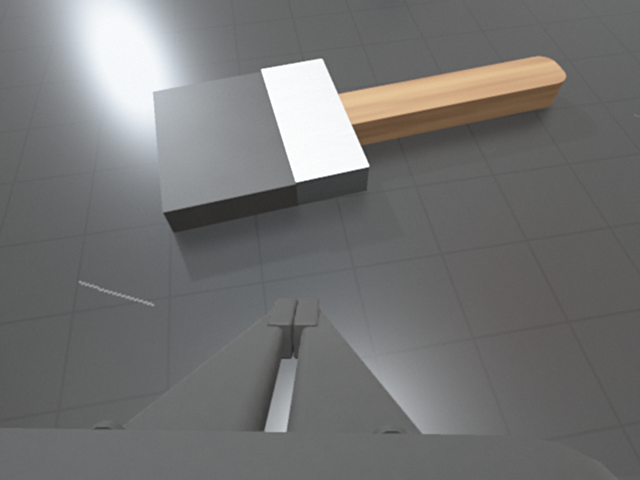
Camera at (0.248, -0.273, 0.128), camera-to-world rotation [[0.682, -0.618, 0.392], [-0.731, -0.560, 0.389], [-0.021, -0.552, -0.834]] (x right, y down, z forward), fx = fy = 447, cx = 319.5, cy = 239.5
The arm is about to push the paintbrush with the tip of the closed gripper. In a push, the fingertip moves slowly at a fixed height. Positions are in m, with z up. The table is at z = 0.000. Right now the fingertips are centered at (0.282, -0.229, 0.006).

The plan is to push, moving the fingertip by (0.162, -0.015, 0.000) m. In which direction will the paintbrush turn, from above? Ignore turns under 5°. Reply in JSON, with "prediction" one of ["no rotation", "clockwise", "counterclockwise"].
{"prediction": "no rotation"}
